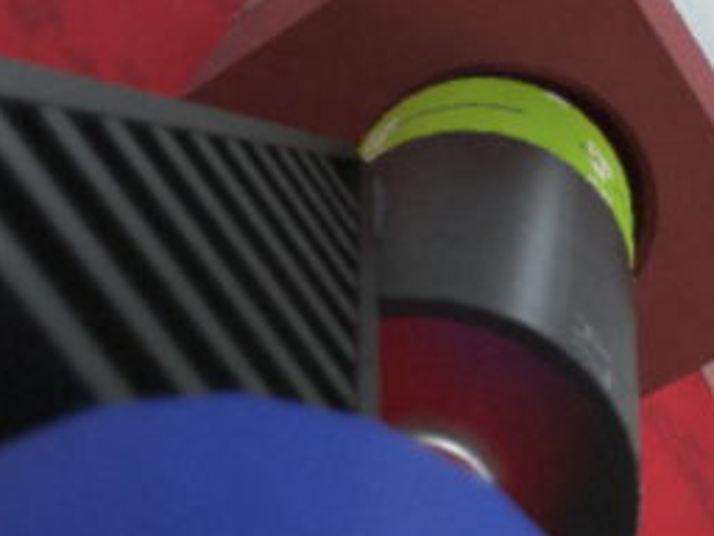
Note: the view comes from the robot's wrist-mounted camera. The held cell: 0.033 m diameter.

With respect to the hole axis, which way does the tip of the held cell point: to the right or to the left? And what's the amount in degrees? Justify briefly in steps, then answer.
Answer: Tip at (486, 217)
50 mm back along its center line: (437, 427)
If it were straight, that would be at (452, 459)
The difference has a component of 18.7 px to the left
At about 12.07 px/mm, that's 18.7 / 12.07 = 1.5 mm
Its back end leans asin(1.5 / 50) = 2° that way, so its tip points to the right
So: 2° right
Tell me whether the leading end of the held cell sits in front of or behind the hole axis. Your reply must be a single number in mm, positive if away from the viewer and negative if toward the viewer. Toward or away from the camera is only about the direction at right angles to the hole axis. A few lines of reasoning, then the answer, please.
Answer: Tip at (486, 217), hole at (500, 212)
Gap along the axis ≈ 2.7 mm
Pushed straight in, it lands at (487, 207)
Its miss has a component of 3.2 px toward the viewer
Scale that way ≈ 7.88 px/mm
Offset = 3.2 / 7.88 = 0.4 mm
So: -0.4
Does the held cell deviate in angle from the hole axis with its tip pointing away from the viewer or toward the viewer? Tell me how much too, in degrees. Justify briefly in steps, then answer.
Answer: If it were straight, the held cell would be seen about 24° from end-on
It's seen about 21° from end-on
Its back end leans 24 - 21 = 3° toward the viewer, so its tip points away from the viewer
So: 3° away
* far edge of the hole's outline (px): (484, 338)
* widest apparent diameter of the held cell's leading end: 287 px
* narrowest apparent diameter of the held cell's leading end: 267 px
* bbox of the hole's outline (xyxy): [357, 75, 644, 338]
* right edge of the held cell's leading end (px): (629, 236)
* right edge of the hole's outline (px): (643, 230)
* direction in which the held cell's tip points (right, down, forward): [0.11, -0.37, 0.92]
